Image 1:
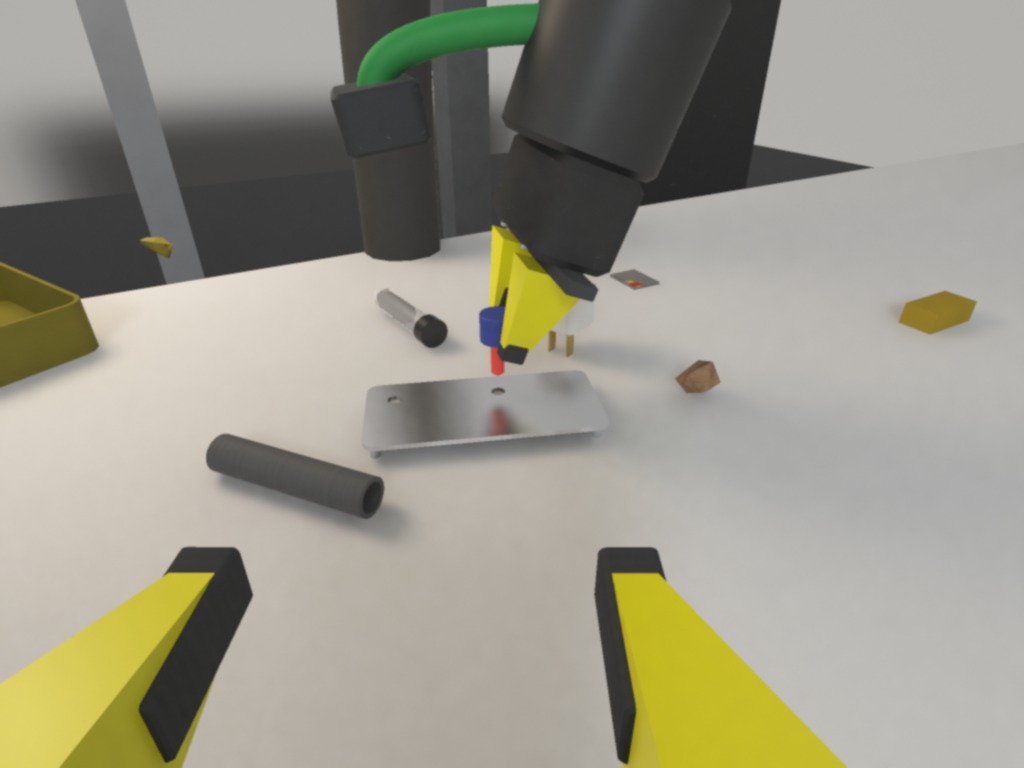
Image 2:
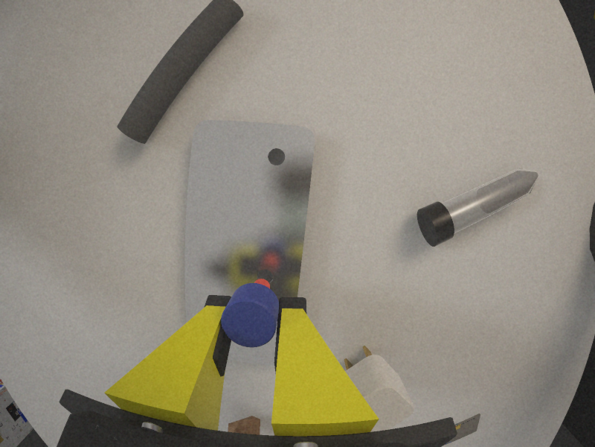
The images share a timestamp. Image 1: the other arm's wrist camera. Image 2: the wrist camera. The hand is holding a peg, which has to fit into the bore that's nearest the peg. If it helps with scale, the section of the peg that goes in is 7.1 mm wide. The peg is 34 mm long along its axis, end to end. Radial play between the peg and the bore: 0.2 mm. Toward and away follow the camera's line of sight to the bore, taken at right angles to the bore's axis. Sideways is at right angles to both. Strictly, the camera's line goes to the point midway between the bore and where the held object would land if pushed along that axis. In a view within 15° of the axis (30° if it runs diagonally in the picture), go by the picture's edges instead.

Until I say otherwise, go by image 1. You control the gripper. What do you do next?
It's lined up and straight, so slide it straight in.
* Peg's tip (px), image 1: [497, 372]
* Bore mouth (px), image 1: [498, 391]
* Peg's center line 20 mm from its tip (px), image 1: [497, 338]
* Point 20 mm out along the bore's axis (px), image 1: [497, 357]
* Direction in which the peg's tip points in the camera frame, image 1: [0.01, 0.86, 0.52]
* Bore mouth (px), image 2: [264, 277]
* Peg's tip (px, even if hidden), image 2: [261, 285]
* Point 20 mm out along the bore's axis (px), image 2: [258, 294]
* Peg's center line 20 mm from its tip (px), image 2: [254, 306]
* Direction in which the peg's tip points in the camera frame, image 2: [0.01, -0.15, 0.99]
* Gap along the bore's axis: 11 mm
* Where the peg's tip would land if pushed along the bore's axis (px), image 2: [265, 277]
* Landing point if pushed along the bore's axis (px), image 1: [498, 391]
